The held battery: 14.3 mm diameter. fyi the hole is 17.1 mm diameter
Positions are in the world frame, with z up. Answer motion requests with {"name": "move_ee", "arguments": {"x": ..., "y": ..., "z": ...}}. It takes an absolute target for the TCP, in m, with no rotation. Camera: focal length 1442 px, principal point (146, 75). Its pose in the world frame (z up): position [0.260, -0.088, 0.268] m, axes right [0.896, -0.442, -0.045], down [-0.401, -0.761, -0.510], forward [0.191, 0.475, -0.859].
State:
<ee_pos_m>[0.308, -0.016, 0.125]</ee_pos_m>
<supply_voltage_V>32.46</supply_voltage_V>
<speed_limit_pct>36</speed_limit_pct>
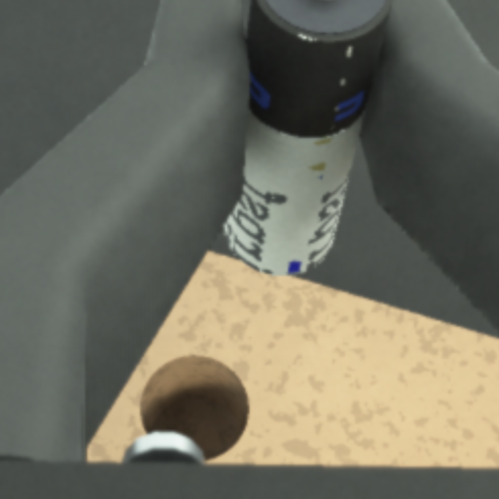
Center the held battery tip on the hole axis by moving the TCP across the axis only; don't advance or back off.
{"name": "move_ee", "arguments": {"x": 0.294, "y": -0.018, "z": 0.125}}
